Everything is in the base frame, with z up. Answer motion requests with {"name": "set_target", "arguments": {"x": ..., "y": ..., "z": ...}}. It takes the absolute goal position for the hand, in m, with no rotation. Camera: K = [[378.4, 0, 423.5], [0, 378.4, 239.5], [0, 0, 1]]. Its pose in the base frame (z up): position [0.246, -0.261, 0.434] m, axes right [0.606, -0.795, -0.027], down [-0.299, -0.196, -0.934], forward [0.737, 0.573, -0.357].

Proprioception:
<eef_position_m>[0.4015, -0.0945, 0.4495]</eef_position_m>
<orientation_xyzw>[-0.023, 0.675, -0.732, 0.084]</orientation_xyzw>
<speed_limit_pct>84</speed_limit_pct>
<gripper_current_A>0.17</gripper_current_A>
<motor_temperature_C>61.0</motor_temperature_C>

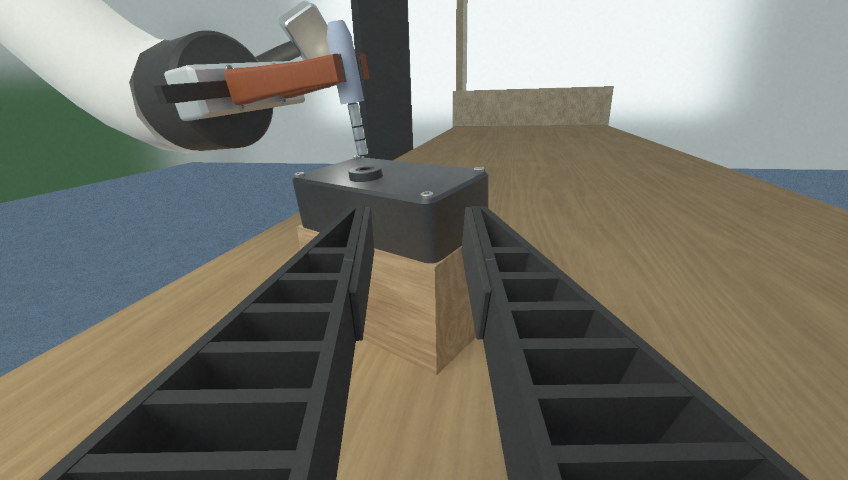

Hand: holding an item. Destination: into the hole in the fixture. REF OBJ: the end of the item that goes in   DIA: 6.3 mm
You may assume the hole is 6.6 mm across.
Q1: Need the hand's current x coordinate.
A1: 0.4015
